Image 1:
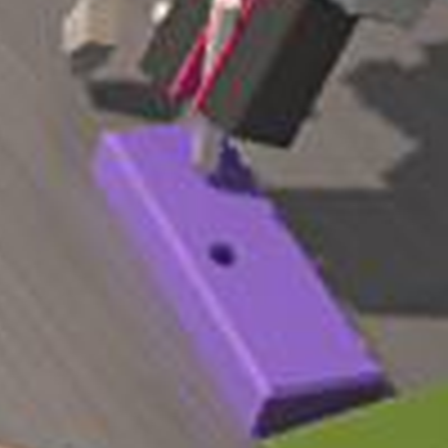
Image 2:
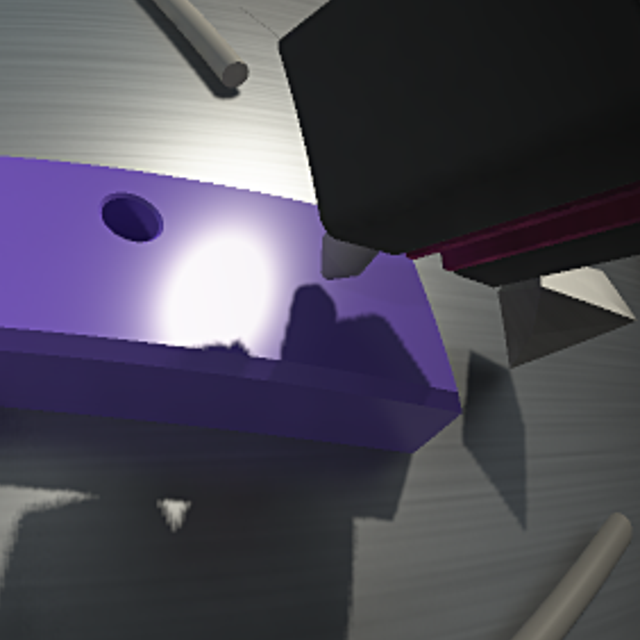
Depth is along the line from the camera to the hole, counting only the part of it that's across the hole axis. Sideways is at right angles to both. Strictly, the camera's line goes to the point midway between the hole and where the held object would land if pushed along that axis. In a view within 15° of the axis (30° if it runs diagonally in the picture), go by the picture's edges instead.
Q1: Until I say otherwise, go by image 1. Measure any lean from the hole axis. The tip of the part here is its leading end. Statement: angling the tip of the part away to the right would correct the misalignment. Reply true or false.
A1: false
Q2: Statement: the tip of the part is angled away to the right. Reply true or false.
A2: true
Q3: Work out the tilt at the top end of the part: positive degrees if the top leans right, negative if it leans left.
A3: -9.3°
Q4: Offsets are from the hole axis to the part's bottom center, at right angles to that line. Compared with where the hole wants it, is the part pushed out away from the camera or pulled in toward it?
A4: Pushed out
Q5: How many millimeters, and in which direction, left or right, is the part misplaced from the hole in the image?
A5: 9.0 mm, left
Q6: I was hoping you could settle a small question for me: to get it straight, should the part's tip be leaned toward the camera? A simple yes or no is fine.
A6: No
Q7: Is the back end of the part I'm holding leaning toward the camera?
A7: No.
